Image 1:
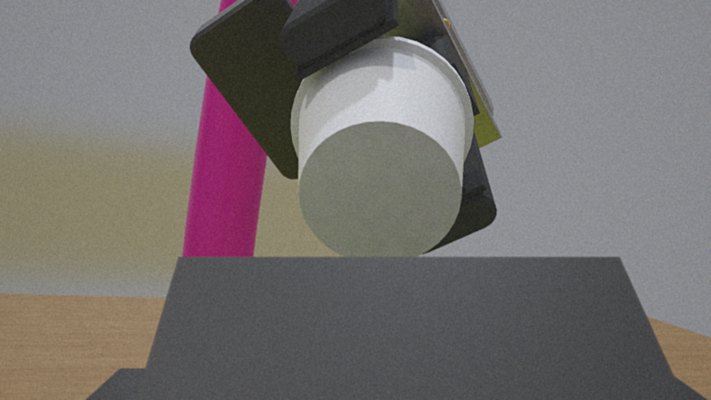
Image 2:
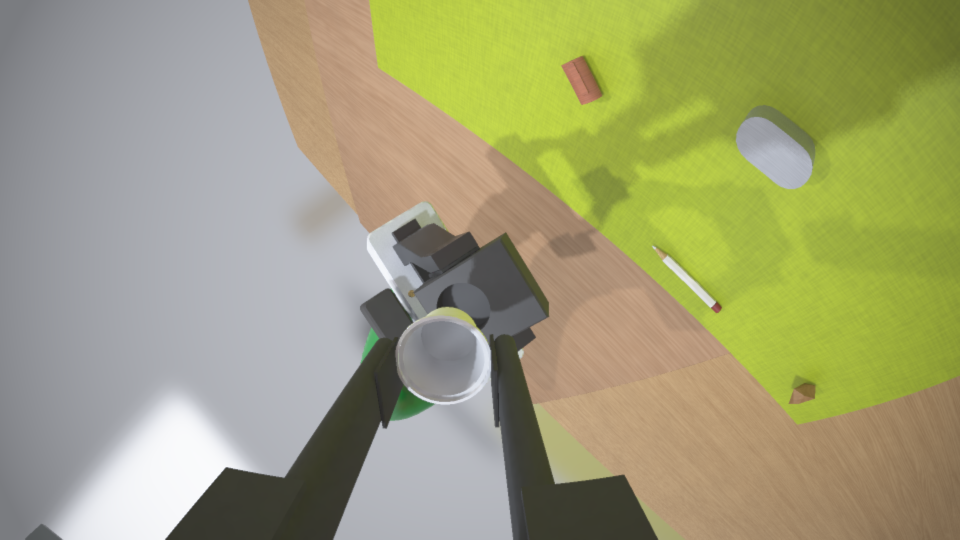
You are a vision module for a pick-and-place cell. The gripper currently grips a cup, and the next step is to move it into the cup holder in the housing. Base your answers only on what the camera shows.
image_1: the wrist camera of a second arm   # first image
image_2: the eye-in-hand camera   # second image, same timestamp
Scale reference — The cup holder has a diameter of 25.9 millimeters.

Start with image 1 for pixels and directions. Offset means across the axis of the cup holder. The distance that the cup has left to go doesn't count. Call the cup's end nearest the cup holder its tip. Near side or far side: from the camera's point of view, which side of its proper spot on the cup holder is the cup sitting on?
Near side

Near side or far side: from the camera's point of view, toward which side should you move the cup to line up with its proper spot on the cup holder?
Far side

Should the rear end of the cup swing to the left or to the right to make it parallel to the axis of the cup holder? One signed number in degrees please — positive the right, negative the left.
-2

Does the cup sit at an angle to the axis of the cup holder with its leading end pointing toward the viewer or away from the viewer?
Toward

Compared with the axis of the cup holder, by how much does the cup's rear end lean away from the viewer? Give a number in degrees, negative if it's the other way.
10

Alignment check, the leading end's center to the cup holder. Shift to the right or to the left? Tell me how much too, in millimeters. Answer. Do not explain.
2 mm left

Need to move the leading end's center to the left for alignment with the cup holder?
Yes
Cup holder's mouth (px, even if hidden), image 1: [373, 358]
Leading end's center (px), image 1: [379, 196]
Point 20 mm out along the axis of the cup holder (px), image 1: [370, 239]
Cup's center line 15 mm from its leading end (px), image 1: [380, 153]
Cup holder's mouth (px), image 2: [463, 309]
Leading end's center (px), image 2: [448, 335]
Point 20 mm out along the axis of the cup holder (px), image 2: [453, 324]
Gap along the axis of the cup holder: 28 mm
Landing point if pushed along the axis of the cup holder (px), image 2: [462, 313]
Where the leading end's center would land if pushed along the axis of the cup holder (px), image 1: [387, 351]
